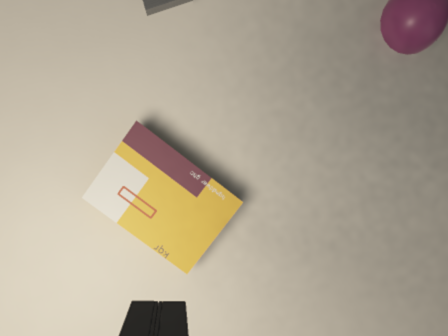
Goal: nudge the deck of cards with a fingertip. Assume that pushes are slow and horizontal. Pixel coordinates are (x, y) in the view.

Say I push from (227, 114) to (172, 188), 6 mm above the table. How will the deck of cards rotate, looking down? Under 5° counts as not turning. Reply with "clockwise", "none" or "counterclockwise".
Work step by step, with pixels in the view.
In the view, it goes mostly down.
The center of mass is at (163, 199).
The push's line passes through the center of mass.
Pushing down, through the center of mass, slides it with almost no turn.
Answer: none
